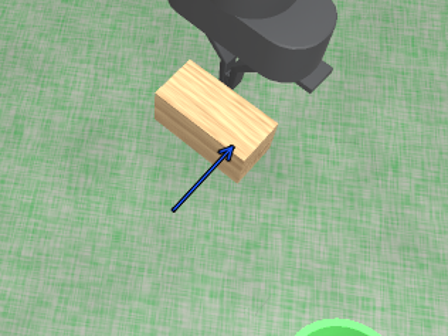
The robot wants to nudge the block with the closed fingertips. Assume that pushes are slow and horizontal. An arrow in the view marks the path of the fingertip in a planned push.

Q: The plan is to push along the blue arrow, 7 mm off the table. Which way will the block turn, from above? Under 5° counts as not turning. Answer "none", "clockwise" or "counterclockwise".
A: counterclockwise
